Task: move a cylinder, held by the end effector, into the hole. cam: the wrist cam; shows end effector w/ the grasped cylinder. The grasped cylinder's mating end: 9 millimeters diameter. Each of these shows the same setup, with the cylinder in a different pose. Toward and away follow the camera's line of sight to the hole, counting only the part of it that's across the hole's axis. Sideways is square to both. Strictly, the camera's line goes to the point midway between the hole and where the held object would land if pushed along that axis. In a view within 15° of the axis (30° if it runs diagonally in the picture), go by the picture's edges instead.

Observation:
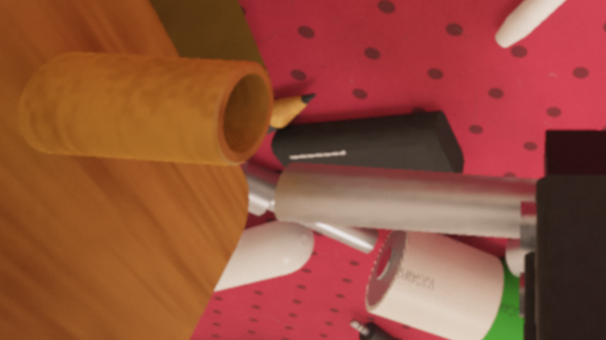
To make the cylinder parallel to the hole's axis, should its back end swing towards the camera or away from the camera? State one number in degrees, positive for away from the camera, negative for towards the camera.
0.0
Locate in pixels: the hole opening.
(247, 112)
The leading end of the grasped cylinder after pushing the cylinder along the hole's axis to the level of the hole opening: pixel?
(281, 190)

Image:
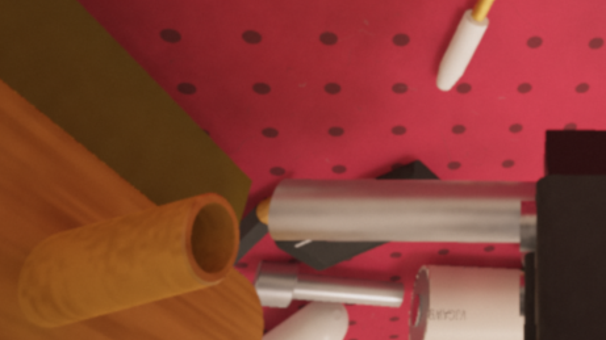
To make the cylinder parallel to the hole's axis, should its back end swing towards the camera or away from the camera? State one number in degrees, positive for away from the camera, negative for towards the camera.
-5.1
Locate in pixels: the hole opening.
(214, 237)
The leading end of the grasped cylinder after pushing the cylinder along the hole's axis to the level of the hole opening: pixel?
(191, 232)

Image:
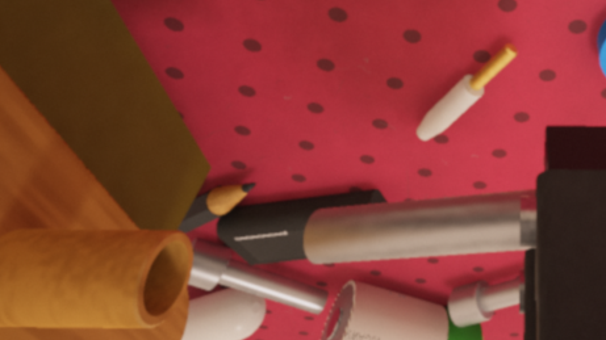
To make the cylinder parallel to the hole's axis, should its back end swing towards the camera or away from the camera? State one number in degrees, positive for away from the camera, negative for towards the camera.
16.3
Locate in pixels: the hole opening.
(167, 277)
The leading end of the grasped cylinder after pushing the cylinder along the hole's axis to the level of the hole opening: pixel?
(189, 234)

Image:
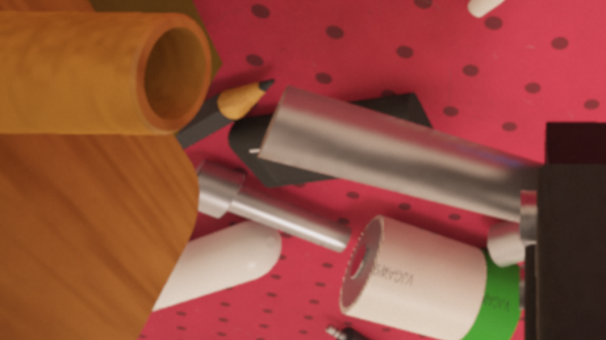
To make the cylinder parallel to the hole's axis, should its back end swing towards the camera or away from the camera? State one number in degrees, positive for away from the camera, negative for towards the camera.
-26.8
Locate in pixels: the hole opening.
(177, 72)
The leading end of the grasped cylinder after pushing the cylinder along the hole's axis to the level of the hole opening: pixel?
(181, 119)

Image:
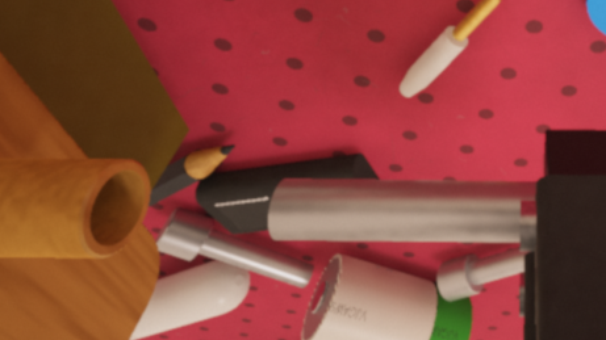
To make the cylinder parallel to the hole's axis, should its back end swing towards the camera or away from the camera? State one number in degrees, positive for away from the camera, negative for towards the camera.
0.0
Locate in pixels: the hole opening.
(119, 207)
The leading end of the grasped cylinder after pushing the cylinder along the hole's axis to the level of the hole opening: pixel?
(119, 207)

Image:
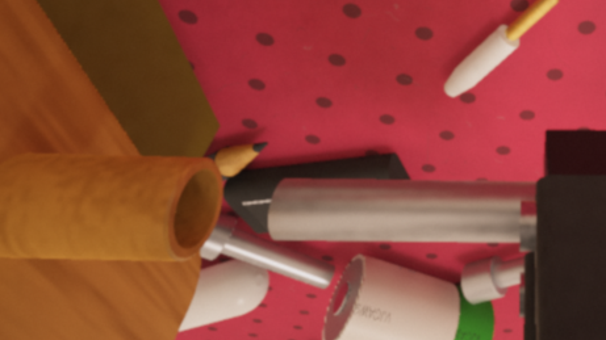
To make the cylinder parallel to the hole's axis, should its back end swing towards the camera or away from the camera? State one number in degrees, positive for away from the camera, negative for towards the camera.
1.6
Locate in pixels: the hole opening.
(197, 207)
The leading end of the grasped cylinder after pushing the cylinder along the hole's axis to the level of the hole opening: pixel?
(211, 207)

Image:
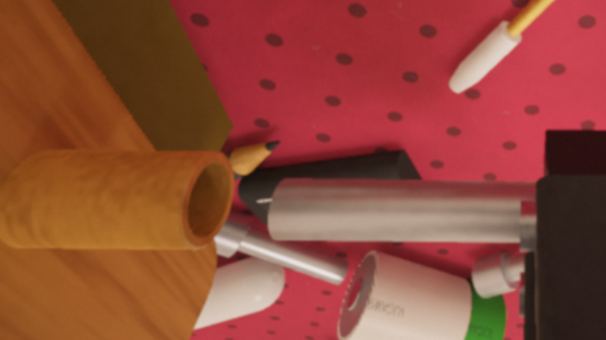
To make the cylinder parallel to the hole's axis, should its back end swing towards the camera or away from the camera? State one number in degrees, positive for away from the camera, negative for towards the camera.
0.0
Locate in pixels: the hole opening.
(210, 198)
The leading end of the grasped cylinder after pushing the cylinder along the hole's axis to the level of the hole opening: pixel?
(210, 207)

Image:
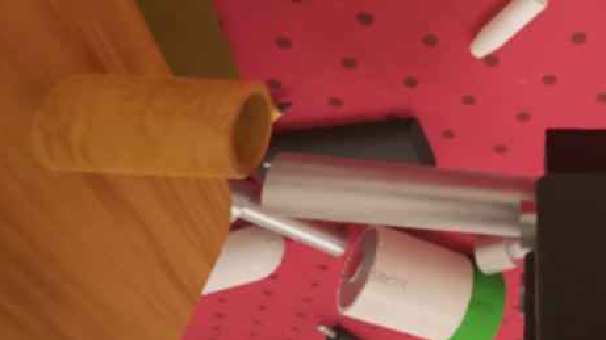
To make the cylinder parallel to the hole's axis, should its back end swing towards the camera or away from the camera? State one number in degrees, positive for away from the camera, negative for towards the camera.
-3.2
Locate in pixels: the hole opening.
(252, 128)
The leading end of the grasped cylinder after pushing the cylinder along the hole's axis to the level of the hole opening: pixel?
(246, 181)
